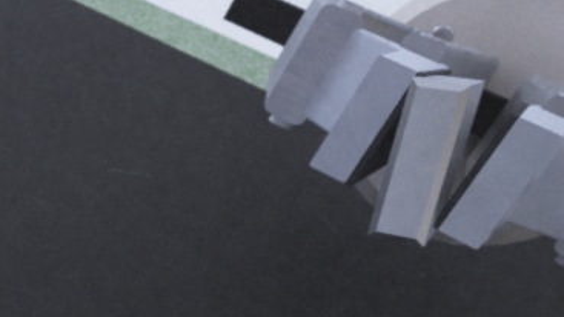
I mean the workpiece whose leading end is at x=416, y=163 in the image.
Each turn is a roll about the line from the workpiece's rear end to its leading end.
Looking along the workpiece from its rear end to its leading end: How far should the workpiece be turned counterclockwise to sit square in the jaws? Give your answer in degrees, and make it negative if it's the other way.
17
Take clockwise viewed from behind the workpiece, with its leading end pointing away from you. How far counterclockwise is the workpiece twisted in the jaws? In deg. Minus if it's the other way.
-17
